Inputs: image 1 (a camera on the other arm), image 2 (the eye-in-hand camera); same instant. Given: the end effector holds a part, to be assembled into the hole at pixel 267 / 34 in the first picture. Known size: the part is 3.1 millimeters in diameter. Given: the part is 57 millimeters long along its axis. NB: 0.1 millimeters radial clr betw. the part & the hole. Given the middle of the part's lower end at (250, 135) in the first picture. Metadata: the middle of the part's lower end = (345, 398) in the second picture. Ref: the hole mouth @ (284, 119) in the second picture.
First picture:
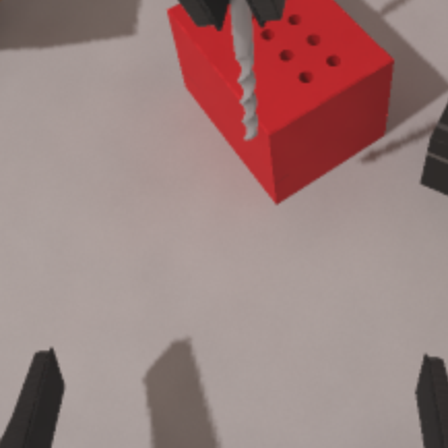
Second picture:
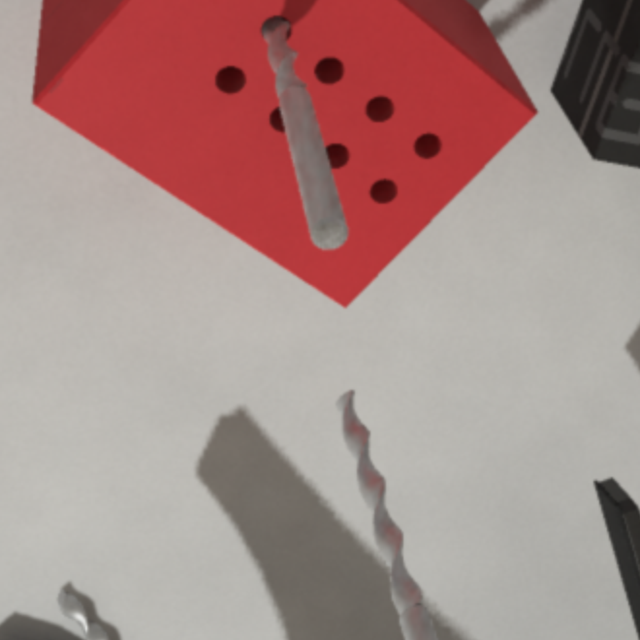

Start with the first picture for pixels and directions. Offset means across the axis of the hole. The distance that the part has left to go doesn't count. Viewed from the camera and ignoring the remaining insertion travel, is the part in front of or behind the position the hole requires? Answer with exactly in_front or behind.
in_front
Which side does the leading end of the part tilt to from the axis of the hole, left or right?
left
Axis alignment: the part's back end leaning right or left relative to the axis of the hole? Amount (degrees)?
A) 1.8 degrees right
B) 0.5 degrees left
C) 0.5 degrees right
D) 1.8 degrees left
A
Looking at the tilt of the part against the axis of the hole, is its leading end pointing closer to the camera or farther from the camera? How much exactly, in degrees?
7.9 degrees farther
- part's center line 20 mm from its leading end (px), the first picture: (246, 85)
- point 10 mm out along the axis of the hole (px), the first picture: (265, 4)
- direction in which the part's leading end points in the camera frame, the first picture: [-0.01, 0.47, 0.88]
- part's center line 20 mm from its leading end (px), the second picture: (385, 526)
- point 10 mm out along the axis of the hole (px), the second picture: (294, 161)
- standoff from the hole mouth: 9 mm
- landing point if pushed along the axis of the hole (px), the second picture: (334, 354)
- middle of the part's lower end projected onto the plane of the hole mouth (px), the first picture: (254, 159)
